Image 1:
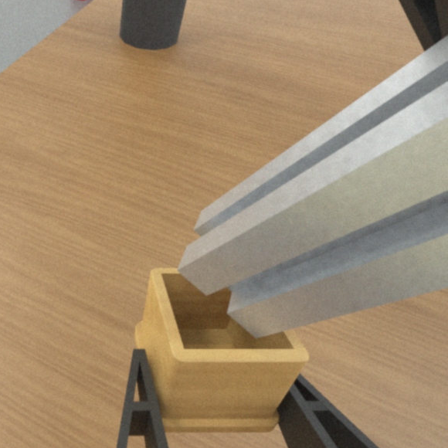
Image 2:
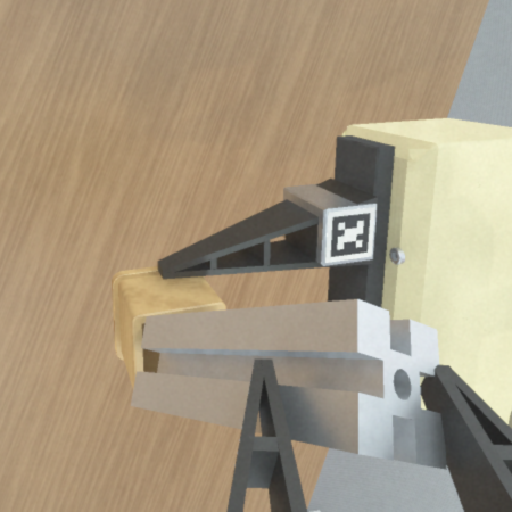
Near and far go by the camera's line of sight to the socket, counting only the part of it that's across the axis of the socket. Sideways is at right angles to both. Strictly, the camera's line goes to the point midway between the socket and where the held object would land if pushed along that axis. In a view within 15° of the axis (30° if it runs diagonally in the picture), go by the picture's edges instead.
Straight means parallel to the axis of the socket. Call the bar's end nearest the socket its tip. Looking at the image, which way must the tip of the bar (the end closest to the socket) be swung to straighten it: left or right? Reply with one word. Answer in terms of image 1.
right
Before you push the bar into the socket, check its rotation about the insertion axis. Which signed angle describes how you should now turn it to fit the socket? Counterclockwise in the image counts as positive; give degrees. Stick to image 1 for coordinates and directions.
+26.6°
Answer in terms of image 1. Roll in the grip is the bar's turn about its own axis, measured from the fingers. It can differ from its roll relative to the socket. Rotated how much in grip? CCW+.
-9.5°
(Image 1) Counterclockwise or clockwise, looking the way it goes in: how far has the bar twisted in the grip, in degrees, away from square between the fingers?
clockwise, 9.5 degrees
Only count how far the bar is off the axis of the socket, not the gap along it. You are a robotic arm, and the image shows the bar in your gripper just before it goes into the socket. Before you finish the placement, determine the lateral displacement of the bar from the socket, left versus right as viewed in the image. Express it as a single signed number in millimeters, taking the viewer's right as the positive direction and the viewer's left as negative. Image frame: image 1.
-1 mm
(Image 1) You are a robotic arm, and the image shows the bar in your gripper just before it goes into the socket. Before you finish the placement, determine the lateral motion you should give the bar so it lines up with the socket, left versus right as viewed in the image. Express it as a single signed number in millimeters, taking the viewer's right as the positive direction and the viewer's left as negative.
+1 mm
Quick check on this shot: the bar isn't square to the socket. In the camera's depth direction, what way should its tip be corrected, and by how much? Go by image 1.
Toward the camera, 5.2°
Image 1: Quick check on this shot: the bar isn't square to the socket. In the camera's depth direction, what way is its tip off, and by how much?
Away from the camera, 5.2°
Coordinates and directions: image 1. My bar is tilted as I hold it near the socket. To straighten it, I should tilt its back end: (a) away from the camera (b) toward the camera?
a
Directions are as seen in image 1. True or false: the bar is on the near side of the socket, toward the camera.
False
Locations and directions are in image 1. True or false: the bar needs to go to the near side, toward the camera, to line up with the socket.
True
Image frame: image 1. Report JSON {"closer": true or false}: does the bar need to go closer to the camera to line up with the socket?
{"closer": true}
